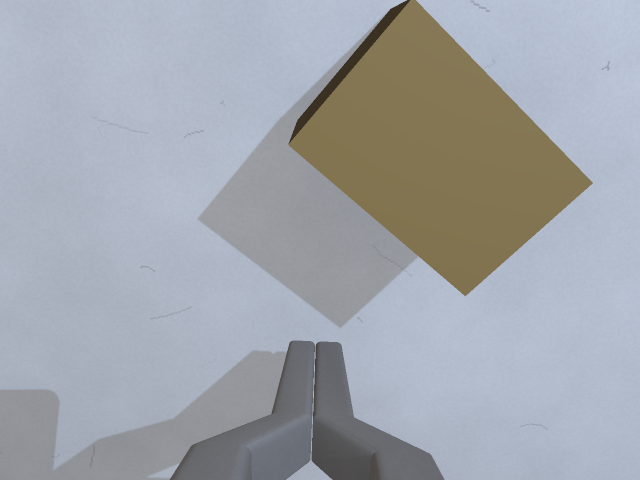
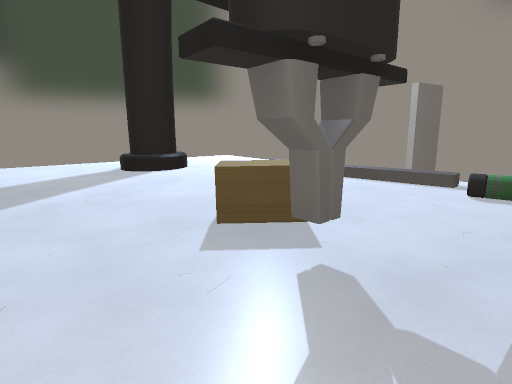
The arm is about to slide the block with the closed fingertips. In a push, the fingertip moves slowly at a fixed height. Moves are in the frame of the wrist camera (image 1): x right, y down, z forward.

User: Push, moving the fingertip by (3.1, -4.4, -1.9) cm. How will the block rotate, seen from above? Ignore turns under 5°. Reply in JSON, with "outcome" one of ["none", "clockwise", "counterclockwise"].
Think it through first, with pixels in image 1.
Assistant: The push goes from (314, 364) to (454, 188).
In image 1, it goes mostly up.
The center of mass is at (426, 147).
The push's line passes right of the center of mass.
Pushing up, right of the center of mass, turns it counterclockwise.
Answer: {"outcome": "counterclockwise"}
